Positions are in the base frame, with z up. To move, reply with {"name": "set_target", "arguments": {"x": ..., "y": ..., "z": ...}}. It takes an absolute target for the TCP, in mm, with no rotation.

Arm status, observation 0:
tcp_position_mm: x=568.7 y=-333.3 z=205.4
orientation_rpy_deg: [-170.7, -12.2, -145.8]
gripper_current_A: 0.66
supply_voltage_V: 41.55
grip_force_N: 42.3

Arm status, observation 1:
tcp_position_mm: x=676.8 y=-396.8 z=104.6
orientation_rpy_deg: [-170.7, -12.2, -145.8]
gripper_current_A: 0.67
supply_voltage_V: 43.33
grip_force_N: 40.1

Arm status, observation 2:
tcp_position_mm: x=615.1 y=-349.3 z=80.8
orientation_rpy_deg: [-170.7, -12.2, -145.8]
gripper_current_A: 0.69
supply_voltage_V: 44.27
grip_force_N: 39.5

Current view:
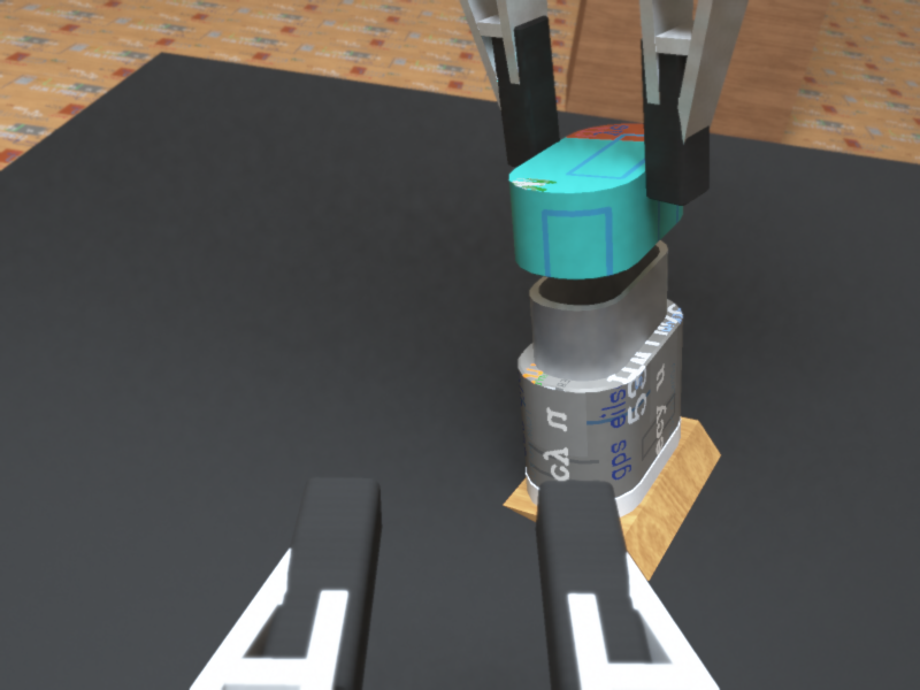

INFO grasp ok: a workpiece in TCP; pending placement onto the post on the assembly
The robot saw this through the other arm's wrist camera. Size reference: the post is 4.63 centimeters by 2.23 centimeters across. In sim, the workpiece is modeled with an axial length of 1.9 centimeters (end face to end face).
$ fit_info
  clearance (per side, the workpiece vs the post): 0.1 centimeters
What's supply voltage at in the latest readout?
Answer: 44.27 V

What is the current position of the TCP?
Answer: x=615.1 y=-349.3 z=80.8
